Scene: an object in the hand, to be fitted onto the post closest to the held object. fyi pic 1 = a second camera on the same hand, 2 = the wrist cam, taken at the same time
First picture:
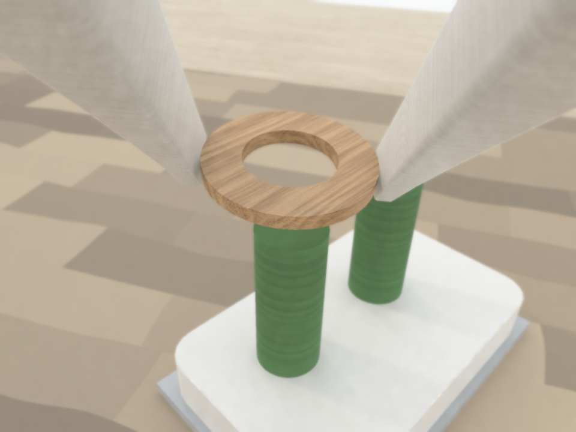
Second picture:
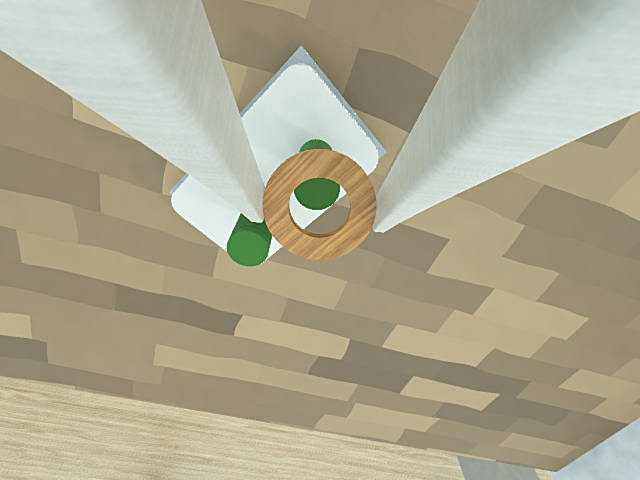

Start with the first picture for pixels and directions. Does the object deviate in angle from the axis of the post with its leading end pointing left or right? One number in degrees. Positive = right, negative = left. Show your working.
Leading end at (289, 170)
10 mm back along its center line: (291, 139)
If it were straight, that would be at (290, 137)
The difference has a component of 1.7 px right
At about 3.76 px/mm, that's 1.7 / 3.76 = 0.5 mm
Its tail end leans asin(0.5 / 10) = 3° that way, so its leading end points left
Answer: -3
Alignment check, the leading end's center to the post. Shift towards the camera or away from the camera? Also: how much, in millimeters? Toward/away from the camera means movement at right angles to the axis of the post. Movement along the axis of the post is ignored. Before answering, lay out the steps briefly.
The first picture: leading end at (289, 170), post at (291, 227)
The second picture: leading end at (319, 205), post at (316, 189)
Let g be the gap along the axis, d the offset away from the first picture's camera, and s the offset to the right in the first picture
s ≈ -1.1 mm
In the first picture it looks 15.9 mm out along the axis: 0.81 g + 0.58 d = 15.9
In the second picture it looks 7.3 mm out along the axis: 0.36 g + 0.93 d - 0.06 s = 7.3
Solving: g = 19.5 mm, d = 0.2 mm
Answer: Towards, 0.2 mm
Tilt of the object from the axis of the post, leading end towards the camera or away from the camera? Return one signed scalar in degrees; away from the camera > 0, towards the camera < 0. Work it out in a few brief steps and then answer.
If it were straight, the object would be seen about 61° from end-on
It's seen about 53° from end-on
Its tail end leans 61 - 53 = 8° towards the camera, so its leading end points away from the camera
Answer: 8
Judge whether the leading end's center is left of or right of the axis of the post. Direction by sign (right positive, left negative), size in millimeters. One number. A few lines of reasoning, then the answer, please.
Leading end at (289, 170), post at (291, 227)
Gap along the axis ≈ 19.4 mm
Pushed straight on, it lands at (288, 226)
Its miss has a component of 3.5 px left
Scale that way ≈ 3.33 px/mm
Offset = 3.5 / 3.33 = 1.1 mm
Answer: -1.1
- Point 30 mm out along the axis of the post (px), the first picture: (294, 135)
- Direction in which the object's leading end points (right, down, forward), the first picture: [-0.07, 0.74, 0.67]
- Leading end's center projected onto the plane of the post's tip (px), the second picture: (318, 189)
